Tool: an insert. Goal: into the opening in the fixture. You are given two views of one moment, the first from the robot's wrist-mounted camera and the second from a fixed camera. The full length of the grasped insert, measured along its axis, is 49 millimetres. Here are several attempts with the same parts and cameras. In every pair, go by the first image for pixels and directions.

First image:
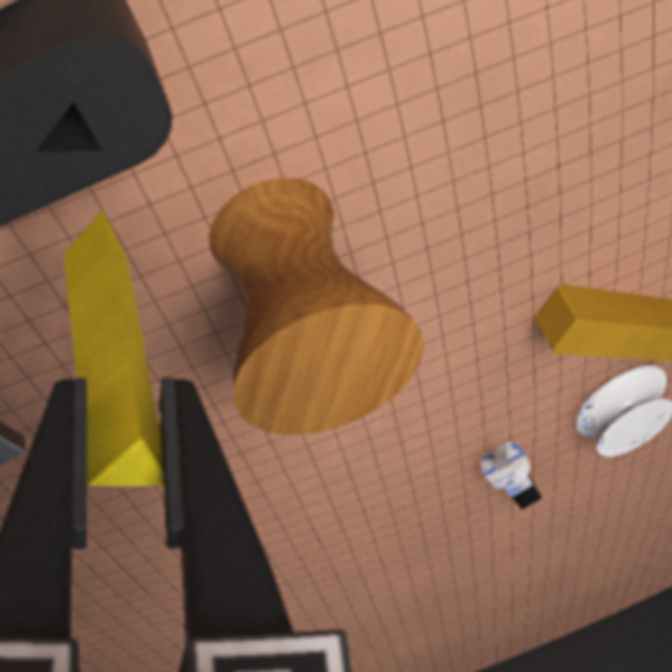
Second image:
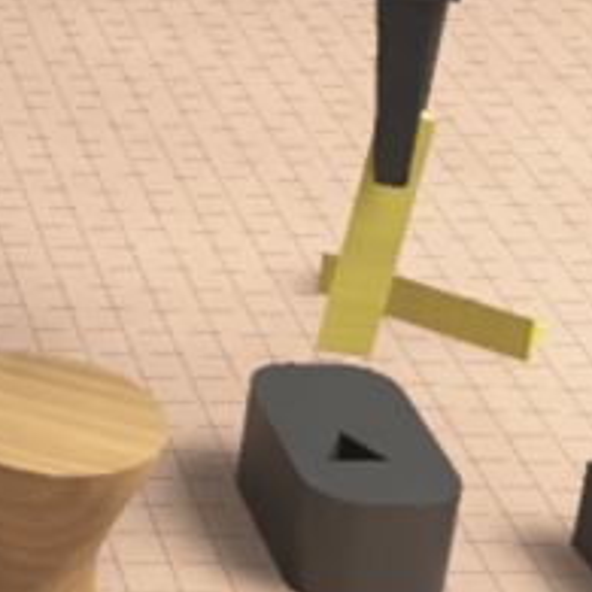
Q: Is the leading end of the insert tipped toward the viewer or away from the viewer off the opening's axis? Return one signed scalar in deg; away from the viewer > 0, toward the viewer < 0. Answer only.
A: 6
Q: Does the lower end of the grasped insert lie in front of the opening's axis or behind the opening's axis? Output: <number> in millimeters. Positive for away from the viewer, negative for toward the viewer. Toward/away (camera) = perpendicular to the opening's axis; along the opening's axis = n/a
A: 5.7
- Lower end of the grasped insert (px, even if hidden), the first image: (97, 238)
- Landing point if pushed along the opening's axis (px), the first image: (81, 158)
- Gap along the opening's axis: 21.9 mm

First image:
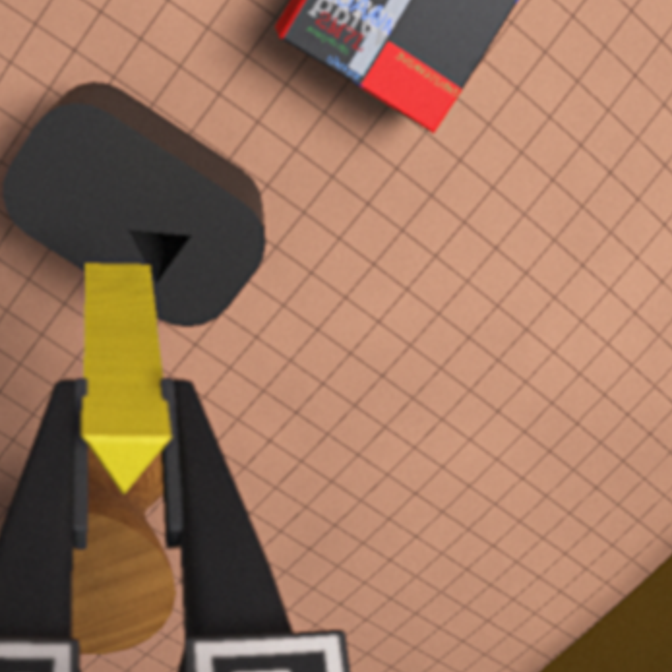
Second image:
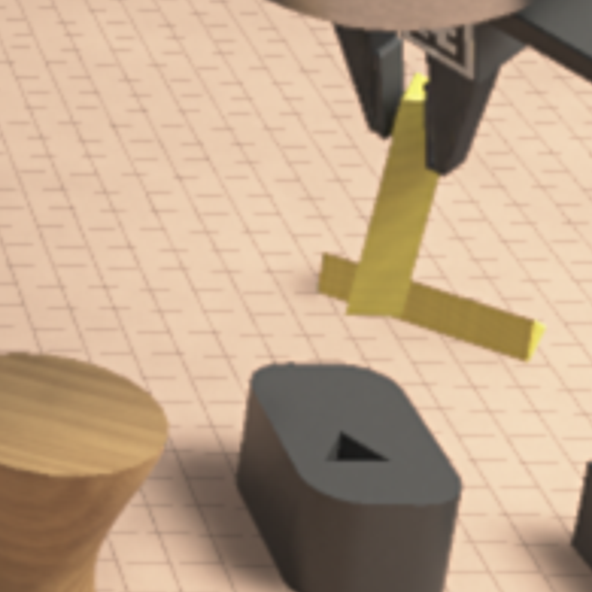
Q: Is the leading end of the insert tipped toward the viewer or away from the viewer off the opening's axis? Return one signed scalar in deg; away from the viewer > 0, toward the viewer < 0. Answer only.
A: -2
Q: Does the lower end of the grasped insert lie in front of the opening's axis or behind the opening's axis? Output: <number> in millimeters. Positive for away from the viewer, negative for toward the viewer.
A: -3.2
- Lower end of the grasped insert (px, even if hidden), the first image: (116, 279)
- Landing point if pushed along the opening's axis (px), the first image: (134, 227)
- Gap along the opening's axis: 26.8 mm
